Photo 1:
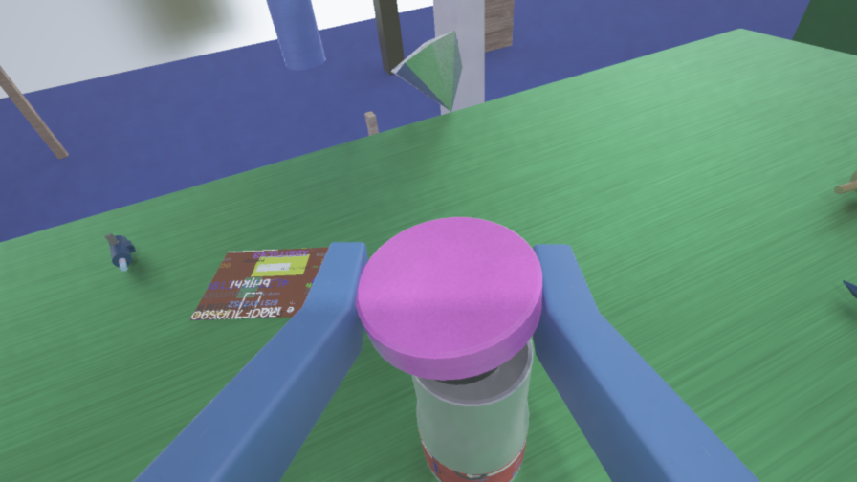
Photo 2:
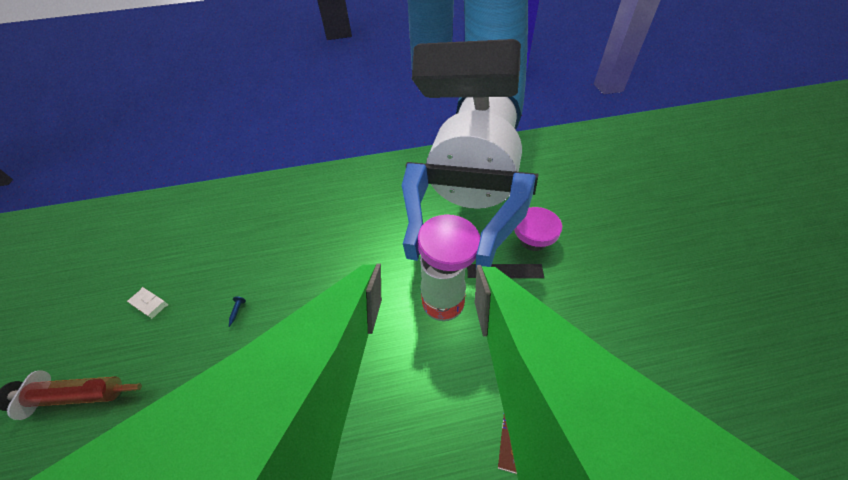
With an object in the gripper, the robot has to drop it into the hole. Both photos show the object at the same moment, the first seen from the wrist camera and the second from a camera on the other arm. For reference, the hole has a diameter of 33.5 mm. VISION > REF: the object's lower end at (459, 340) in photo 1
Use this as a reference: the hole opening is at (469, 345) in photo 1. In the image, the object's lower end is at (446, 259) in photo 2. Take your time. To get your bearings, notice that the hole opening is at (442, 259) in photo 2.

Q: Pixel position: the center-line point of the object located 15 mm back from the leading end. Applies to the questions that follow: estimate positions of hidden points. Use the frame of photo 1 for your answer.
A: (452, 307)
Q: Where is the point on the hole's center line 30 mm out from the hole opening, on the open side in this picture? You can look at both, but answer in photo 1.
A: (466, 275)
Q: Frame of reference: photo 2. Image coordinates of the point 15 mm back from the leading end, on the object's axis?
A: (447, 248)
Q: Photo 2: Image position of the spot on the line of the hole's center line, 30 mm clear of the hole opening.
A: (442, 235)
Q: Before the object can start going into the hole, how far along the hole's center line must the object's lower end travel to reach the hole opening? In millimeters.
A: 2.0 mm
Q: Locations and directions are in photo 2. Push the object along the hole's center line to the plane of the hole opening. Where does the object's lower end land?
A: (446, 260)
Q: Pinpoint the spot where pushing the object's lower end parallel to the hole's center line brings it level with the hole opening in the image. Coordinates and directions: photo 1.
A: (460, 344)
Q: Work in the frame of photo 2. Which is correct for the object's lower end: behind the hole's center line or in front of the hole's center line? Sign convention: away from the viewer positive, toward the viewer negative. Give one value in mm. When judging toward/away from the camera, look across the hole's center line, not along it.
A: -1.1
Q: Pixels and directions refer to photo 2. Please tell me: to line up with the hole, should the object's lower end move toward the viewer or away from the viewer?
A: away
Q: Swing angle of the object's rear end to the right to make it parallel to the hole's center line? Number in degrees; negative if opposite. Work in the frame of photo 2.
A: -5
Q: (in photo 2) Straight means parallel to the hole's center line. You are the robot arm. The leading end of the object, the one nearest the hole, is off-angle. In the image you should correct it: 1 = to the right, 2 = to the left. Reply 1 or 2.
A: 1
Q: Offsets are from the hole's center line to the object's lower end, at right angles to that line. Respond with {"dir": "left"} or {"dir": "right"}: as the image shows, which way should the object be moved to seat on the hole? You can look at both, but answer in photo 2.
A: {"dir": "left"}
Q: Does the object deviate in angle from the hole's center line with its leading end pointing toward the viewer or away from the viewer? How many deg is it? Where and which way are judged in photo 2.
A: away, 1°
